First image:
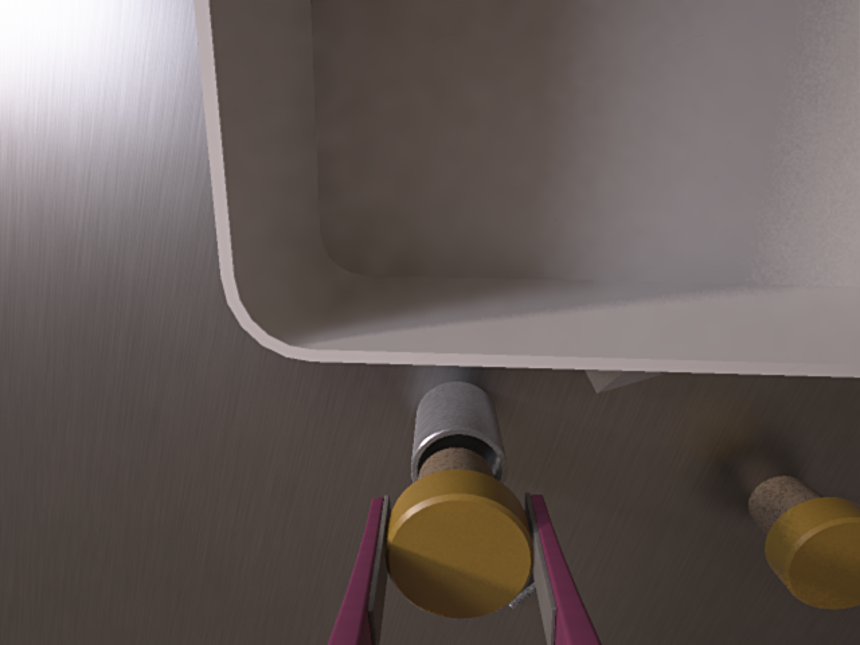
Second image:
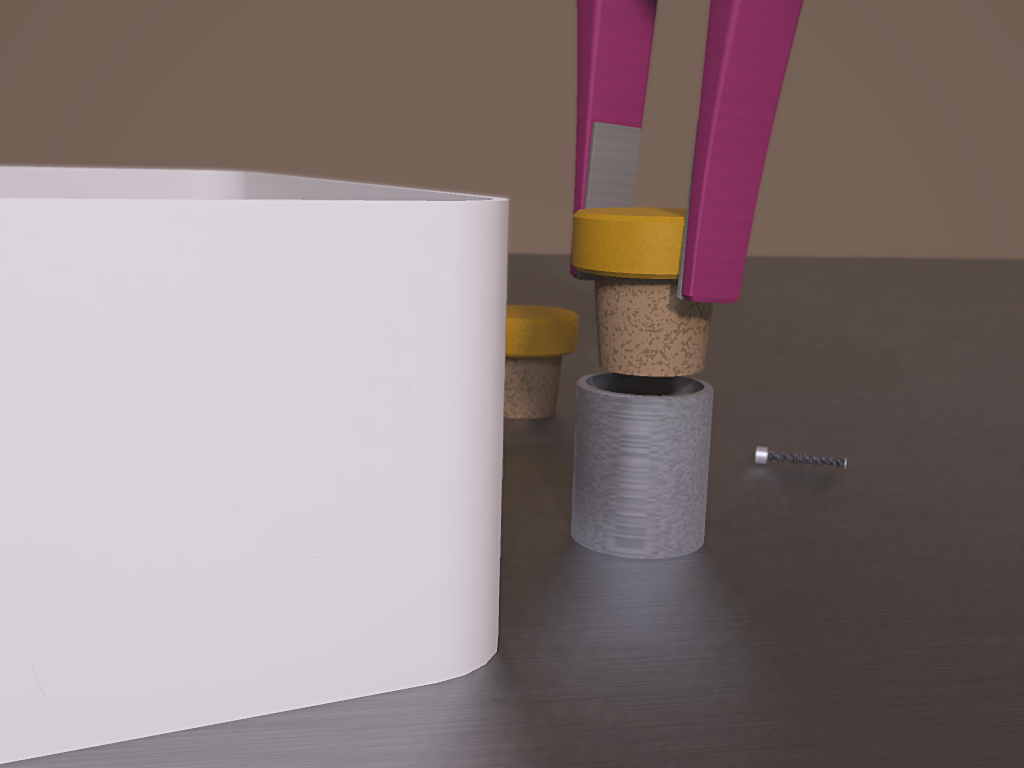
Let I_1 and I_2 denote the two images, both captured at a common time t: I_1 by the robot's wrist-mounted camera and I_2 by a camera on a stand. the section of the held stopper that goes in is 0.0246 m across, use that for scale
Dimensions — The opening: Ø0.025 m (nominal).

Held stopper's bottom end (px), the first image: [456, 481]
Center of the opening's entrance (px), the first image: [459, 472]
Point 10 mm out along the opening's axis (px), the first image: [460, 492]
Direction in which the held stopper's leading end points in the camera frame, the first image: [0.04, -0.27, 0.96]
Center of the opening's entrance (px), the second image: [644, 383]
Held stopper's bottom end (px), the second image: [651, 366]
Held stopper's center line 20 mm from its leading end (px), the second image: [655, 270]
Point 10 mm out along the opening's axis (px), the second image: [647, 336]
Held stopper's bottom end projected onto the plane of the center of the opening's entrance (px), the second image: [650, 384]
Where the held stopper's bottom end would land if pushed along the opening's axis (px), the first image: [455, 474]

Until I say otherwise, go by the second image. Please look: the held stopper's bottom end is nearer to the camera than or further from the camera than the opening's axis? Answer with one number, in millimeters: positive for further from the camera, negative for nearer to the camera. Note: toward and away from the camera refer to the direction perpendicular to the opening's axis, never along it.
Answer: -0.4

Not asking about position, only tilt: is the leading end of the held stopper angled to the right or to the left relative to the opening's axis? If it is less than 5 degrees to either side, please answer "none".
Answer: none

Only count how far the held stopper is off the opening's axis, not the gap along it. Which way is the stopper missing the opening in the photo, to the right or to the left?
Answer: It's missing it to the right.

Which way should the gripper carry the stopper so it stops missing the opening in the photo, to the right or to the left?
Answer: It should carry it to the left.

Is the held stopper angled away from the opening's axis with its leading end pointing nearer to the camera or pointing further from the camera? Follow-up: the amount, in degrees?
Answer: 1 degree further

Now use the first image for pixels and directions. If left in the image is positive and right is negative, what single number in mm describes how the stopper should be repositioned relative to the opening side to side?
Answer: -1.0 mm
